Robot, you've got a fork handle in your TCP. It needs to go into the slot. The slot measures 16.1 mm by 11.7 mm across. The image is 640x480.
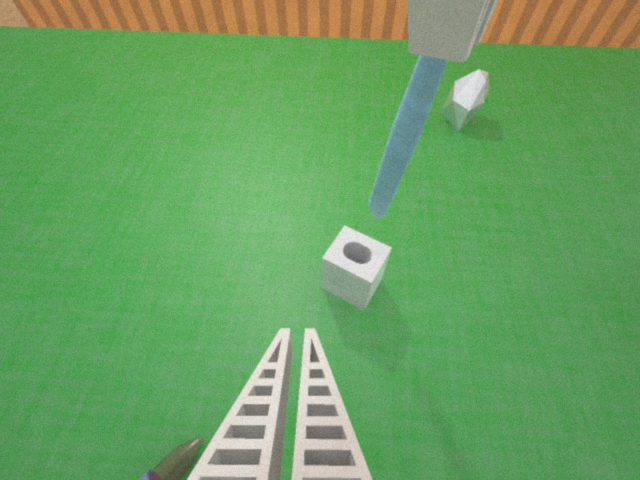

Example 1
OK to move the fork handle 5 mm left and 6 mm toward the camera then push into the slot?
Not yet. Tilt the fork handle's rear end 4° left and 9° away from the camera, pivoting on its leading end. Twist it 19° counterclockwise, as seen from its rear end. Then make that move, and guide it straight in.
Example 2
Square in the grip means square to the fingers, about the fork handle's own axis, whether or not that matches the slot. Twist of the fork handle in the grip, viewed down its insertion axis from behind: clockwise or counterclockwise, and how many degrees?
Clockwise 18°
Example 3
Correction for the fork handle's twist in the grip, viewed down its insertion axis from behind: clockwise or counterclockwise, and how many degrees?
Counterclockwise 18°
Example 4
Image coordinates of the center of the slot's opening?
x=357, y=252
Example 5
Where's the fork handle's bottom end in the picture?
x=375, y=212
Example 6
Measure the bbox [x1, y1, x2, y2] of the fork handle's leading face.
[370, 207, 381, 217]
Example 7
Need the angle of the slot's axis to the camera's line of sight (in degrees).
32°
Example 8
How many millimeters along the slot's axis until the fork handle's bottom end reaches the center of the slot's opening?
29 mm
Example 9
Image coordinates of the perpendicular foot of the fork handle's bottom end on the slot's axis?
x=362, y=220
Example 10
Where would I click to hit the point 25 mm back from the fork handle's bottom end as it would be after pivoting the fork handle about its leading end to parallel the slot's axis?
x=384, y=173
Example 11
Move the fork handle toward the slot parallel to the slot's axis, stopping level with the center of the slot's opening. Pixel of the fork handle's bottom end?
x=368, y=245
